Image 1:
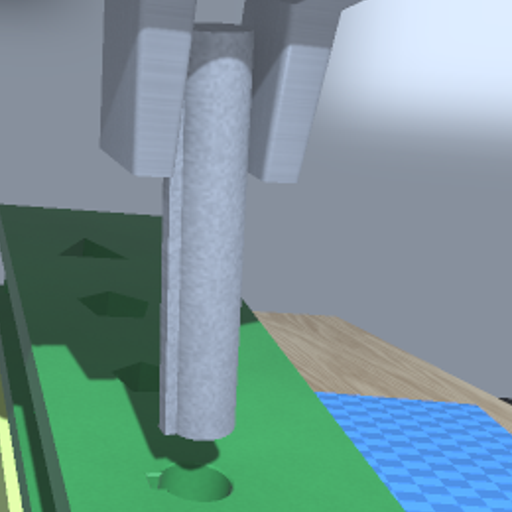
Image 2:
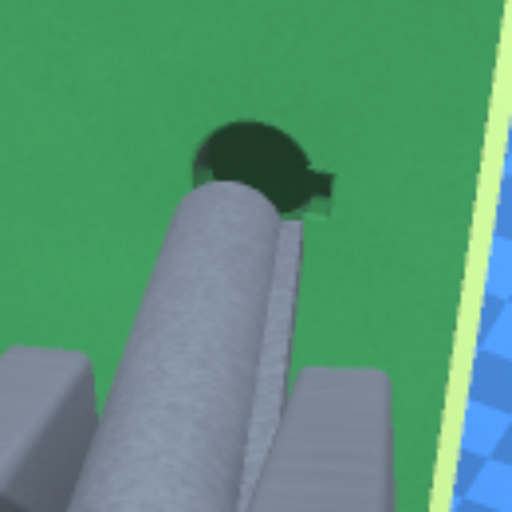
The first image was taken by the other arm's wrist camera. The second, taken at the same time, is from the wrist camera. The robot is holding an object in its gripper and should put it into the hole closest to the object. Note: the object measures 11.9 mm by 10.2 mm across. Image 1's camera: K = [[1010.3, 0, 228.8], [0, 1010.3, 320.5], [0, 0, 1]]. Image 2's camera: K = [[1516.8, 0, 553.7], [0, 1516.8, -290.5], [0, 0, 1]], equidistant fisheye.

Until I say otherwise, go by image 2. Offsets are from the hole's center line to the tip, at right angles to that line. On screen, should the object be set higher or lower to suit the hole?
higher

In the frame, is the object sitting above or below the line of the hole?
Below

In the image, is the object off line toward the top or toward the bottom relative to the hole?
Toward the bottom

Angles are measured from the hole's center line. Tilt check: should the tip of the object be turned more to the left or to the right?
right

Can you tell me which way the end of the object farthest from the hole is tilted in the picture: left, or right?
Right

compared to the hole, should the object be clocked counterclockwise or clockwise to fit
clockwise

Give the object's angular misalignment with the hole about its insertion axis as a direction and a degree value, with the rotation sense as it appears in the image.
anticlockwise 9 deg

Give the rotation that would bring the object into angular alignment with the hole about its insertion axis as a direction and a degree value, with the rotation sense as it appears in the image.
clockwise 9 deg
